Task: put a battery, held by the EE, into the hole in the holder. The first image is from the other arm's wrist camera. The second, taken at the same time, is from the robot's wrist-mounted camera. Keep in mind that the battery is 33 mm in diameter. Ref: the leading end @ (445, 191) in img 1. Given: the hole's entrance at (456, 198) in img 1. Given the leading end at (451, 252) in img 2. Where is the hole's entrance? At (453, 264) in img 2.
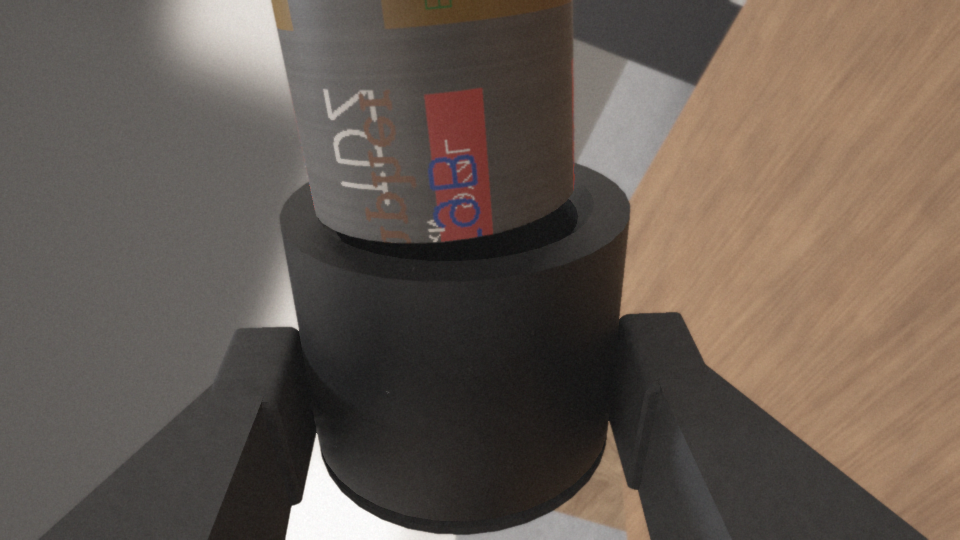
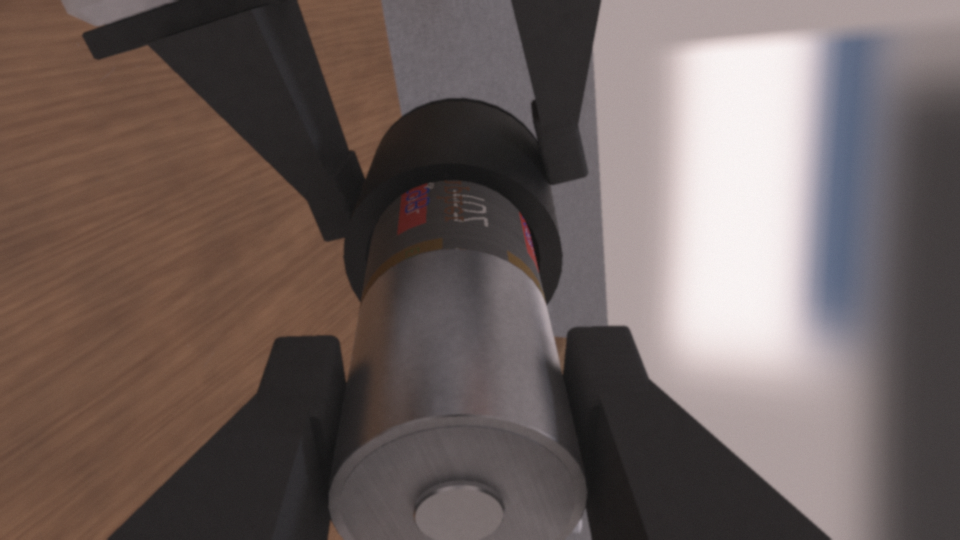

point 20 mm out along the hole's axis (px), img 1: (450, 46)
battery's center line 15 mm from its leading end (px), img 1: (432, 71)
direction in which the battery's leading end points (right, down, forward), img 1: [0.08, 0.89, 0.45]
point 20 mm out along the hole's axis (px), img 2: (447, 322)
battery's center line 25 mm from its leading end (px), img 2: (453, 328)
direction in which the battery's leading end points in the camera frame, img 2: [-0.05, -0.55, 0.83]
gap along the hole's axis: 3 mm
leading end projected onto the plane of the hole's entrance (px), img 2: (452, 244)
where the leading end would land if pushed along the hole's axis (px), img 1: (446, 212)

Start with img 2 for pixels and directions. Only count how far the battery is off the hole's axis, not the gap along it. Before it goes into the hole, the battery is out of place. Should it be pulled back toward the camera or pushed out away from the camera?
Pushed out

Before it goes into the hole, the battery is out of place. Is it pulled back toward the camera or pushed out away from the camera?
Pulled back

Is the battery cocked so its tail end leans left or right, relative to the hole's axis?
right

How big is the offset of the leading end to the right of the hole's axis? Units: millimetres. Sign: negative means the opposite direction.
0

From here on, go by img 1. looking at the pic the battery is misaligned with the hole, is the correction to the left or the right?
to the right

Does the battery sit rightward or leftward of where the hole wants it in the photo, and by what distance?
Leftward, 1 mm
